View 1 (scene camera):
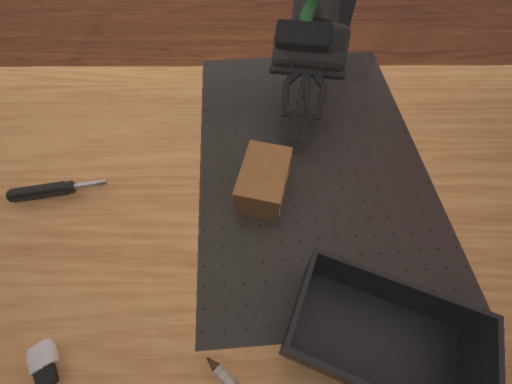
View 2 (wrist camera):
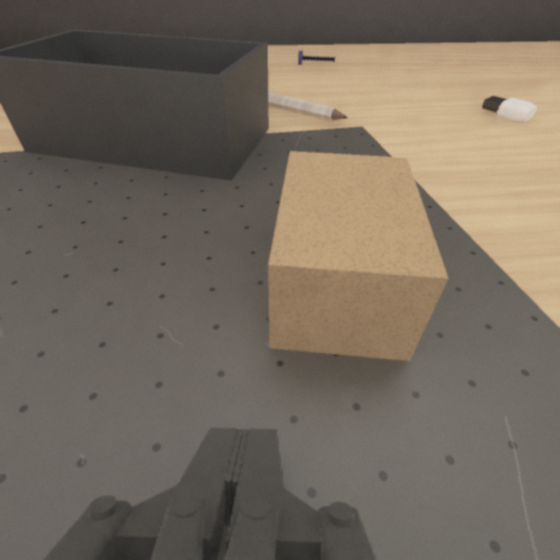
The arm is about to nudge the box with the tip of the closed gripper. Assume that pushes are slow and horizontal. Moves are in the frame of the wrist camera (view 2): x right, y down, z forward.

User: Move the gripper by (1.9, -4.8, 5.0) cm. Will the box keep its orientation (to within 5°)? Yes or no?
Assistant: No

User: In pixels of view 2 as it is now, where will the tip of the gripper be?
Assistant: (300, 278)

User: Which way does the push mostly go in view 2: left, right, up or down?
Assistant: up

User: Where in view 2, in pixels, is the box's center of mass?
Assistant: (343, 245)

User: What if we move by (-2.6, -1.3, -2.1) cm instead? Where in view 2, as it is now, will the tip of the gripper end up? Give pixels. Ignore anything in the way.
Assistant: (114, 433)

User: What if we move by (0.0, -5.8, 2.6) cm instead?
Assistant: (250, 247)
